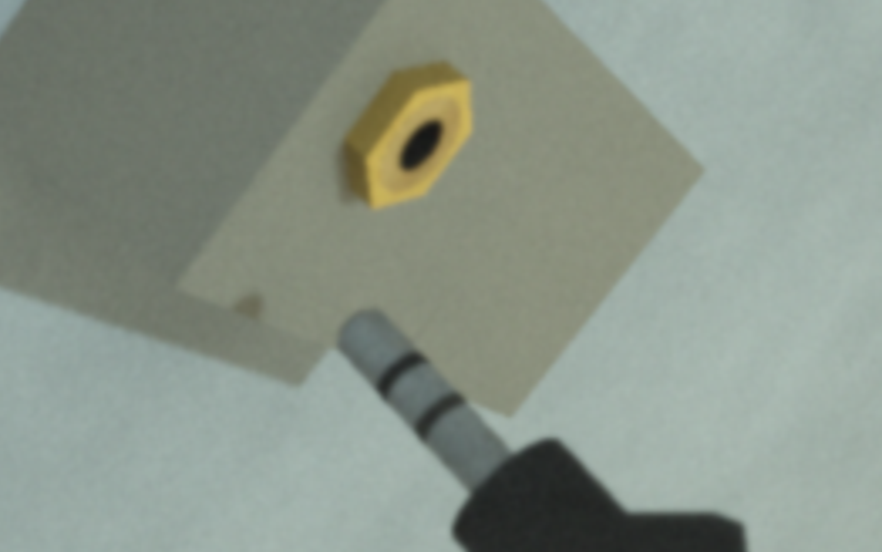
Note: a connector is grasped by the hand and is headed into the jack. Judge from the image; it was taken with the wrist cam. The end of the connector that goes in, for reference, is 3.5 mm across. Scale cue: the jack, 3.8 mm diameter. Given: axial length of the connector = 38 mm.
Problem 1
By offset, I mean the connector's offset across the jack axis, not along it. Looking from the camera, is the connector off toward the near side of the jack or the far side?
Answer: Near side

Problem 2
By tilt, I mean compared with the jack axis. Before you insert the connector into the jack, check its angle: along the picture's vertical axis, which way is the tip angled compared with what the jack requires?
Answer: Up

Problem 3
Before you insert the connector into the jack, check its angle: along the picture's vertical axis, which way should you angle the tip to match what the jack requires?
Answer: Down

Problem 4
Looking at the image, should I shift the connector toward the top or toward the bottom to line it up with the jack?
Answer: Shift it toward the top of the image.
